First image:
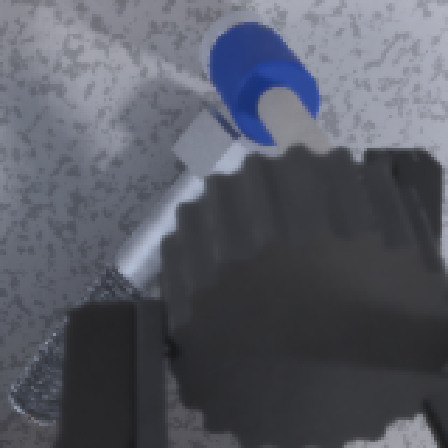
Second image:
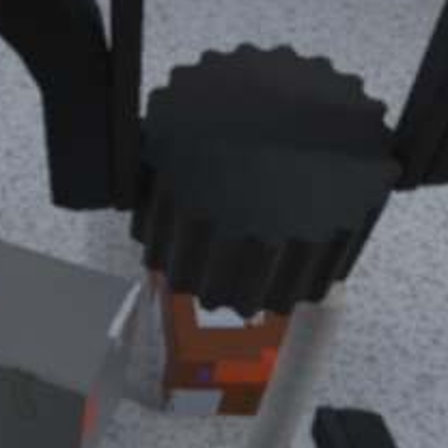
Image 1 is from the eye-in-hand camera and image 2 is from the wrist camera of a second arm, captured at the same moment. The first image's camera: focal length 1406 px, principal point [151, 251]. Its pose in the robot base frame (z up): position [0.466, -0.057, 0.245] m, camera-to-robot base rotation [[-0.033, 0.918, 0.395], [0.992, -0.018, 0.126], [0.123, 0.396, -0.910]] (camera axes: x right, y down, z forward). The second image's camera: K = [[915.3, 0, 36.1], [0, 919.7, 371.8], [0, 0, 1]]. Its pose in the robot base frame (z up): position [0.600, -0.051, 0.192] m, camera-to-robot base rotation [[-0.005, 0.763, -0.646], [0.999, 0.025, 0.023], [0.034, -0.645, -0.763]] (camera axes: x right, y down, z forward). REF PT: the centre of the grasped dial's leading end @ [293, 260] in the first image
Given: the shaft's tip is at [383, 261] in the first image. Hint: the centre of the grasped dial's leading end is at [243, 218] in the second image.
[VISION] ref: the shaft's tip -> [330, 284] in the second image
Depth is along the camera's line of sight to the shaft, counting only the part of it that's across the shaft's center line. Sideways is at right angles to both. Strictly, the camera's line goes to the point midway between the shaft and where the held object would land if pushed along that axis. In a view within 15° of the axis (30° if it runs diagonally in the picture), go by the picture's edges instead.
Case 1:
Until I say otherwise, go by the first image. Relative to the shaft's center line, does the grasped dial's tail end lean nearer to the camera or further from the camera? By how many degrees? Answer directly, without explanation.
10° further
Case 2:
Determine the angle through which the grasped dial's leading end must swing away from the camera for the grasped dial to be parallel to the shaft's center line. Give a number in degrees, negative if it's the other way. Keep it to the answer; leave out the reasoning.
10
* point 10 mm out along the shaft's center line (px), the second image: [355, 218]
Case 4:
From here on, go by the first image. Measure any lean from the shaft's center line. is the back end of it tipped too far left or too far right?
left
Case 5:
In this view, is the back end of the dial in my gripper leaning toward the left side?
Yes
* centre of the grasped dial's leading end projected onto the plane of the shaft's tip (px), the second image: [232, 262]
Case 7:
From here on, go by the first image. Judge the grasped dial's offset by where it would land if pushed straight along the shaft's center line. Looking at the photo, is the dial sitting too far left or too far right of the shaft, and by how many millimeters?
Too far left, 7.5 mm
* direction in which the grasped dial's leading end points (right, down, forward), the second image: [0.01, 0.46, 0.89]
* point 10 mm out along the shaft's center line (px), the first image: [411, 303]
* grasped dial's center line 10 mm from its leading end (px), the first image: [310, 325]
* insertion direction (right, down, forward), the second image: [-0.03, 0.65, 0.76]
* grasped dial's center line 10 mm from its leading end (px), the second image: [262, 160]
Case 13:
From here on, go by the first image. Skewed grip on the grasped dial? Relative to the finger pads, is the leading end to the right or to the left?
left
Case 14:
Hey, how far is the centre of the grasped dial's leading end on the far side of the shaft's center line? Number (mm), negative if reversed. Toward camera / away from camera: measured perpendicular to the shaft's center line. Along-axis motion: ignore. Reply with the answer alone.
-8.9
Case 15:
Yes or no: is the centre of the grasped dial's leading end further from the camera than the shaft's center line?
no
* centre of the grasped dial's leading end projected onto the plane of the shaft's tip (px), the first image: [279, 233]
